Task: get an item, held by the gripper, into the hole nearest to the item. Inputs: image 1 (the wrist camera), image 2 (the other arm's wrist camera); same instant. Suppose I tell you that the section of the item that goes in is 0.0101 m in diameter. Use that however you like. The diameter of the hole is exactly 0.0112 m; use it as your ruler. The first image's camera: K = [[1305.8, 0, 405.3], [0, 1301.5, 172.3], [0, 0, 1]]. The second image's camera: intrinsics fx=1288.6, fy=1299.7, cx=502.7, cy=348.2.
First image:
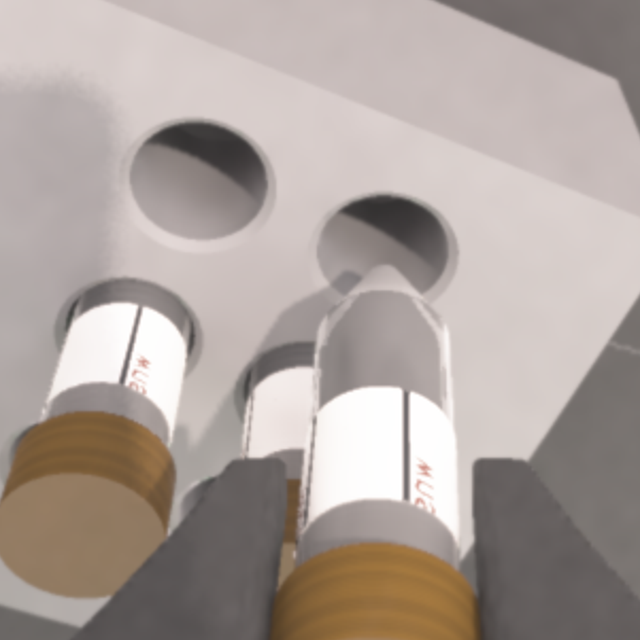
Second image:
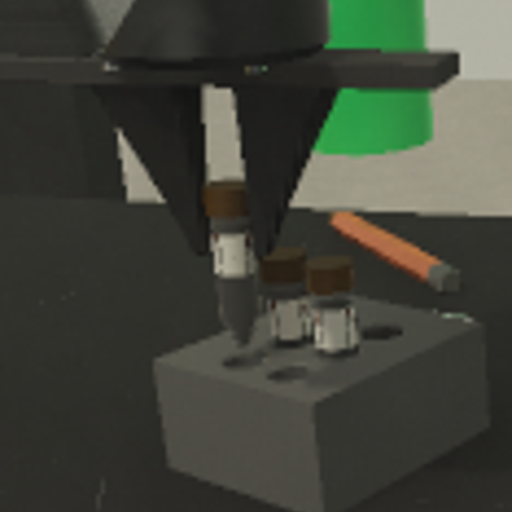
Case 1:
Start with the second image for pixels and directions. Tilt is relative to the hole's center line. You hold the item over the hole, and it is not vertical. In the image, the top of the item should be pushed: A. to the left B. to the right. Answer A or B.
A
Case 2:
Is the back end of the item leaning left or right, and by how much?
Right, 2°
